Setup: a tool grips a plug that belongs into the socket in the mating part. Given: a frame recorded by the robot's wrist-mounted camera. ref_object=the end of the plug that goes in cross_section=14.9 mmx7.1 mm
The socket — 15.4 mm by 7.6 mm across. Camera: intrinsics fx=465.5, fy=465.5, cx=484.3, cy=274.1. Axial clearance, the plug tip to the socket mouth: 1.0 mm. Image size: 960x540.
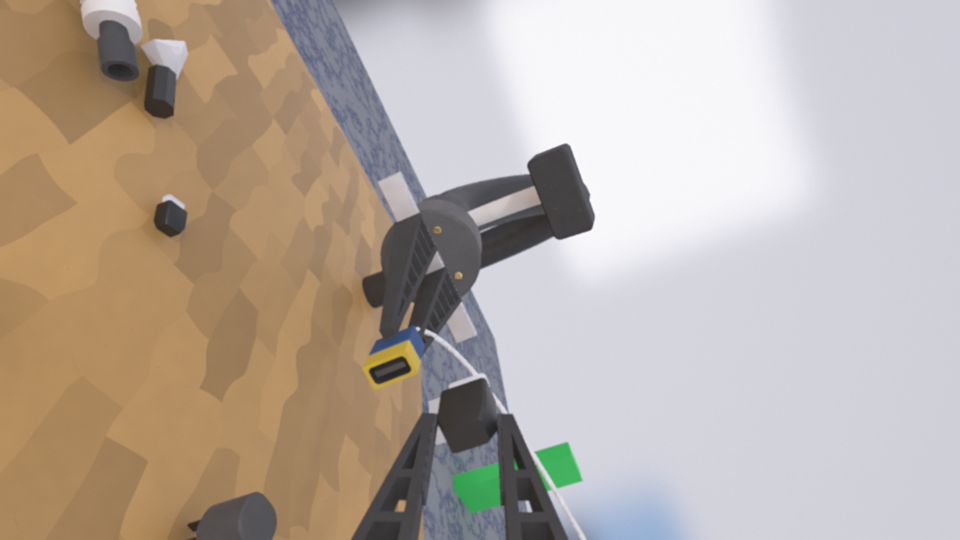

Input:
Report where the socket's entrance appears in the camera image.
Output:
(389, 370)
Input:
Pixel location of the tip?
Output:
(469, 386)
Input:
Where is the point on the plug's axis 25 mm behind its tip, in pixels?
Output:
(466, 427)
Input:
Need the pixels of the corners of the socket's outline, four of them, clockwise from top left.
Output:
(366, 369), (404, 354), (413, 371), (376, 385)
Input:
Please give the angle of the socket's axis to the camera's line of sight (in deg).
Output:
32 degrees
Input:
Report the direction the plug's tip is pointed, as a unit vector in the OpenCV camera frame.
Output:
[0.00, -0.31, 0.95]
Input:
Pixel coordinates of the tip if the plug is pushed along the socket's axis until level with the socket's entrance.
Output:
(469, 384)
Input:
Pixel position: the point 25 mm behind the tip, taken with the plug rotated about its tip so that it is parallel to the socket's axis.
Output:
(466, 427)
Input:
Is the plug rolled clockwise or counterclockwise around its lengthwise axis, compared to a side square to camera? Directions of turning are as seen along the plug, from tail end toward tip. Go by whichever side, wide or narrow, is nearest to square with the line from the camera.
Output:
Counterclockwise
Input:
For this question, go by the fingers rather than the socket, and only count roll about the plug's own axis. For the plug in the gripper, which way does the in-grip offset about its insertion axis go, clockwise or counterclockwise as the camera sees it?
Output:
counterclockwise
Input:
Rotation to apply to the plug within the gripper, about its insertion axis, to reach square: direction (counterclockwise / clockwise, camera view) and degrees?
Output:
clockwise, 21°
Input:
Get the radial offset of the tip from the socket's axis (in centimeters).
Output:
3.0 cm
